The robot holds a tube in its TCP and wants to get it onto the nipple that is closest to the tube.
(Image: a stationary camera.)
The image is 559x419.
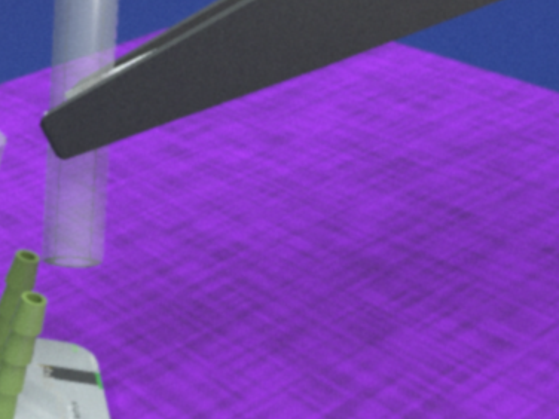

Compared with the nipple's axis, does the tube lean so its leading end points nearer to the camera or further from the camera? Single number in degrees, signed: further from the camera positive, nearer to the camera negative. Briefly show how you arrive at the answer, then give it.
If it were straight, the tube would be seen about 63° from end-on
It's seen about 79° from end-on
Its rear end leans 79 - 63 = 16° further from the camera, so its leading end points nearer to the camera
Answer: -16

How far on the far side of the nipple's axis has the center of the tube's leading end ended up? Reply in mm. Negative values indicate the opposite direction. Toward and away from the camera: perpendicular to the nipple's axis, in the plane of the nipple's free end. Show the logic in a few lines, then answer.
Leading end at (72, 261), nipple at (34, 298)
Gap along the axis ≈ 9.9 mm
Pushed straight on, it lands at (59, 303)
Its miss has a component of 2.6 px further from the camera
Scale that way ≈ 2.4 px/mm
Offset = 2.6 / 2.4 = 1.1 mm
Answer: 1.1

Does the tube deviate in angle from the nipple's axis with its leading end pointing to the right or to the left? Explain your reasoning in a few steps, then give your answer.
Leading end at (72, 261)
50 mm back along its center line: (85, 13)
If it were straight, that would be at (144, 33)
The difference has a component of 62.8 px to the left
At about 5.2 px/mm, that's 62.8 / 5.2 = 12.1 mm
Its rear end leans asin(12.1 / 50) = 14° that way, so its leading end points to the right
Answer: right

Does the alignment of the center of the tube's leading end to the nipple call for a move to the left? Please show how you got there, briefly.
Leading end at (72, 261), nipple at (34, 298)
Gap along the axis ≈ 9.9 mm
Pushed straight on, it lands at (59, 303)
Its miss has a component of 24.9 px to the right
Scale that way ≈ 4.91 px/mm
Offset = 24.9 / 4.91 = 5.1 mm
Answer: yes
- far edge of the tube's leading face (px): (75, 256)
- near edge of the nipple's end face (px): (32, 304)
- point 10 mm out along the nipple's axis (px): (47, 256)
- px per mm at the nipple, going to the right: 4.9
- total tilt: 21 degrees
